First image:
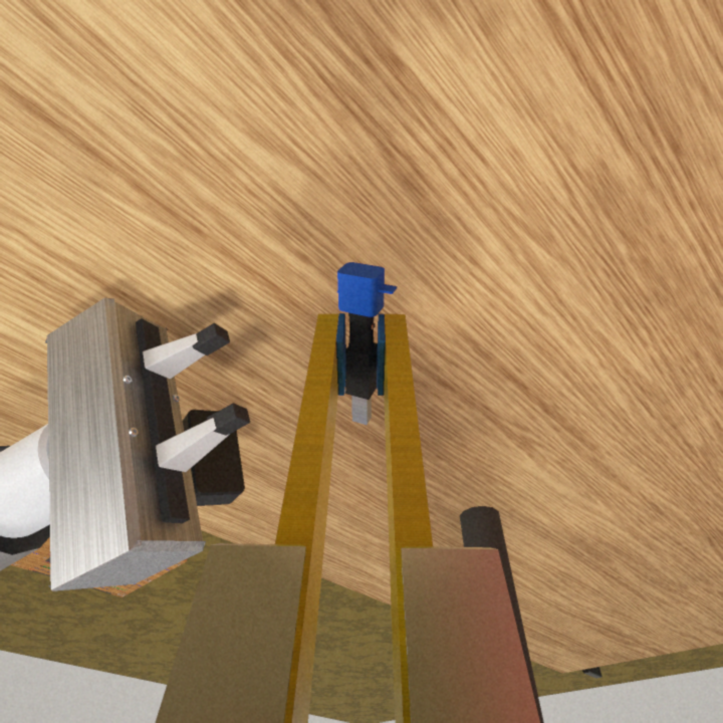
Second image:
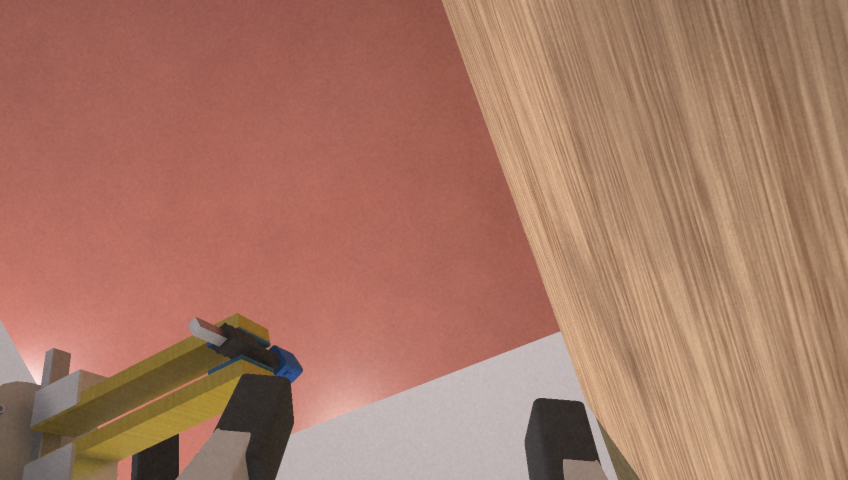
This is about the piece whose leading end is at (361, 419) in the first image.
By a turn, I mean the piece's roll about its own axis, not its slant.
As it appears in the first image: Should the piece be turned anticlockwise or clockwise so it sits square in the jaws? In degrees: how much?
anticlockwise, 22°
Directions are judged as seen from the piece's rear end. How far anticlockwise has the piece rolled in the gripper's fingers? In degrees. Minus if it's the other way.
-22
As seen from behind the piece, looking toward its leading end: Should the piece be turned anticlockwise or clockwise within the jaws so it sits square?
anticlockwise
